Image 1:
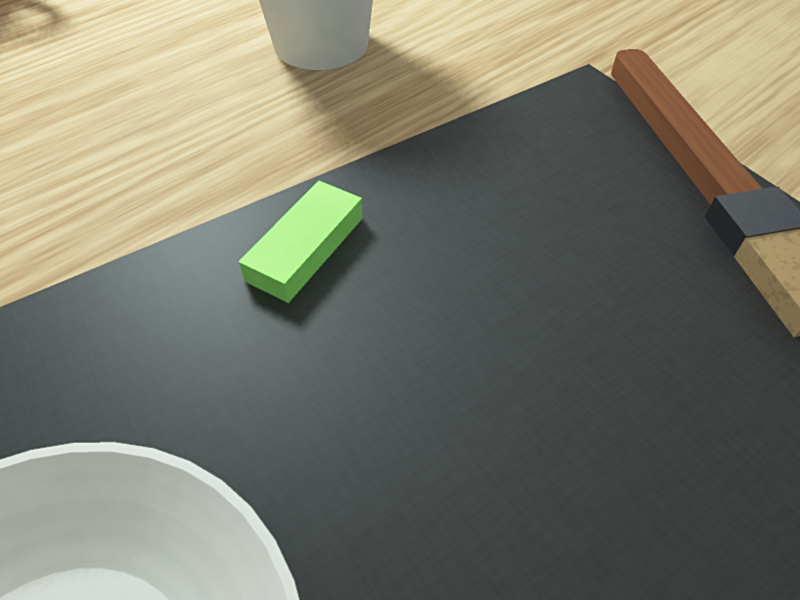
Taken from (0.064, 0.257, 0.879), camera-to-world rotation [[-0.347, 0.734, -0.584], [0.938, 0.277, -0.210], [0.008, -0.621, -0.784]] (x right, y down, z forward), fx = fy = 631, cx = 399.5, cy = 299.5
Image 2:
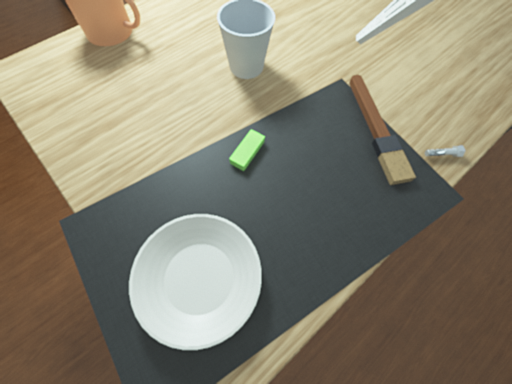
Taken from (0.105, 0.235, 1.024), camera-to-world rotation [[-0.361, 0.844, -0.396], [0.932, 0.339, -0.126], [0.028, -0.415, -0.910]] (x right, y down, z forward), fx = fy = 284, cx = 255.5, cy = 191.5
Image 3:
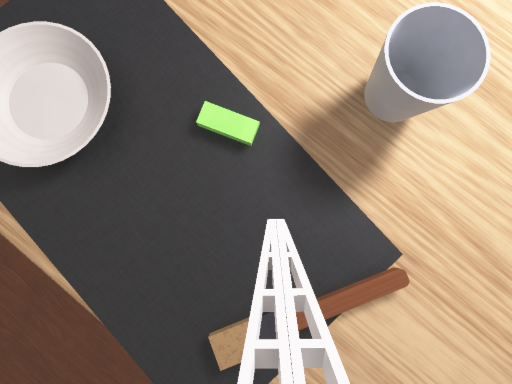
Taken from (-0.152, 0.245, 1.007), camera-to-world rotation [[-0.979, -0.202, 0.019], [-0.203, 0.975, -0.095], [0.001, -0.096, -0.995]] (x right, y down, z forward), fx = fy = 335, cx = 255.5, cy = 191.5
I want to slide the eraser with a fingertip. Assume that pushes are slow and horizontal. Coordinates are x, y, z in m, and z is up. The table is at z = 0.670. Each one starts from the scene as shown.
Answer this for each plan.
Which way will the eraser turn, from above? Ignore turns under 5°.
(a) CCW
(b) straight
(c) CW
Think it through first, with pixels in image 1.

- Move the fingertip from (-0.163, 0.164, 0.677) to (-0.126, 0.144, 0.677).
Center of mass: (304, 238)
Path: (380, 162) to (310, 202)
Looking along the push, its line passes 0.016 m right of the center of mass.
Pushing on the right turns it counterclockwise.
Answer: a

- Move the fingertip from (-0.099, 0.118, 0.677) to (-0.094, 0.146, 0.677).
Center of mass: (304, 238)
Path: (230, 227) to (282, 251)
Looking along the push, its line passes 0.011 m right of the center of mass.
Pushing on the right turns it counterclockwise.
Answer: a

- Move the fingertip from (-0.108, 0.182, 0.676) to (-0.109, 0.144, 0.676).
Center of mass: (304, 238)
Path: (370, 252) to (294, 228)
Looking along the push, its line passes 0.005 m right of the center of mass.
Pushing on the right turns it counterclockwise.
Answer: a
